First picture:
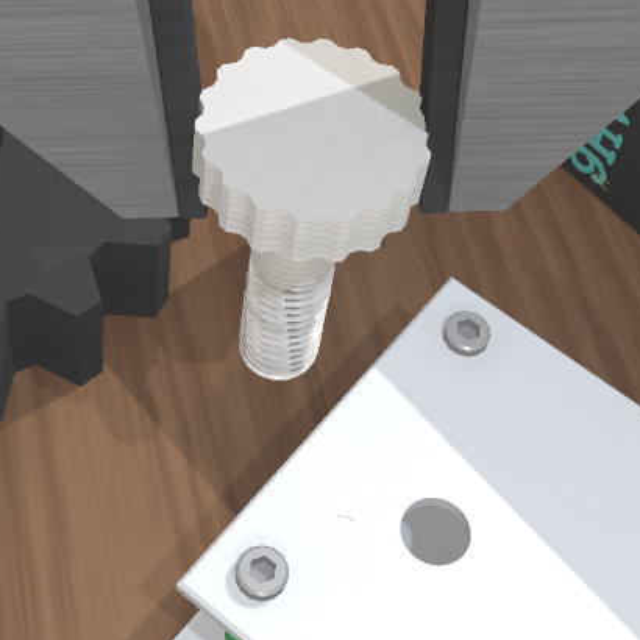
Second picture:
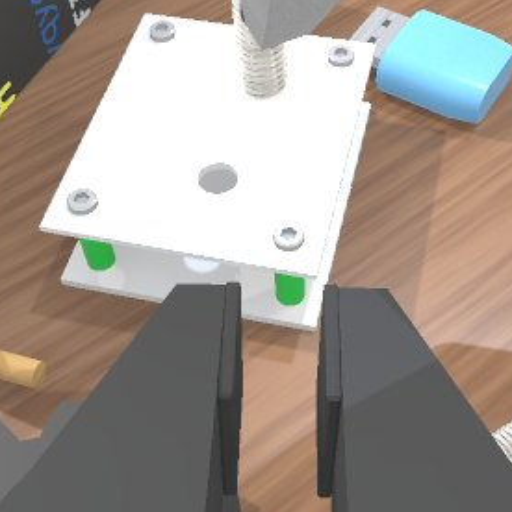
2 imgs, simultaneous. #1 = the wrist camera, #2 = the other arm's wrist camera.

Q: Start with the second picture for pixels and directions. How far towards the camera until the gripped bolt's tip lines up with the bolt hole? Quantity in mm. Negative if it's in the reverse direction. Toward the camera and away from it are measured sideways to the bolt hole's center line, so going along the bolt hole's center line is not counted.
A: -16
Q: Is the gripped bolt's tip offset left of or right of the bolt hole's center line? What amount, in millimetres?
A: right, 7 mm
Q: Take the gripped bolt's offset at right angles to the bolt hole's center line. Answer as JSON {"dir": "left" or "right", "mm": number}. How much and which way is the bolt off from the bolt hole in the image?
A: {"dir": "right", "mm": 7}
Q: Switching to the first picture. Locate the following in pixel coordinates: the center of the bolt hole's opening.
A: [435, 531]
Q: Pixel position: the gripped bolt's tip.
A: [278, 347]
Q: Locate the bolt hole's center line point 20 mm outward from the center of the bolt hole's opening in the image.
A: [476, 431]
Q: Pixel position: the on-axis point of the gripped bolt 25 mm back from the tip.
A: [313, 134]
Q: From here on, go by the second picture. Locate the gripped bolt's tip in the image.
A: [263, 84]
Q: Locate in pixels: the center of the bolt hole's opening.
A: [218, 178]
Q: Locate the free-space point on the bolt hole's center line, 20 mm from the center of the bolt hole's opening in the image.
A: [206, 86]
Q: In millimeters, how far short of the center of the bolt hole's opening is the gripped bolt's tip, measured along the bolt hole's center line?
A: 35 mm
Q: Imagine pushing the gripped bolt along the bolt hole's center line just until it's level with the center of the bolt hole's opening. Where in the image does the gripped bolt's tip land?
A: [272, 254]
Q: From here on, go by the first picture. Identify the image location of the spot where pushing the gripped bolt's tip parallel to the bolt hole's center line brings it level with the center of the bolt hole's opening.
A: [246, 538]
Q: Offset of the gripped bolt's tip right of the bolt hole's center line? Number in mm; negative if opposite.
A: -17
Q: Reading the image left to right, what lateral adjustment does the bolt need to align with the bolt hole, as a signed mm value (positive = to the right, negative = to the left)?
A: +17 mm
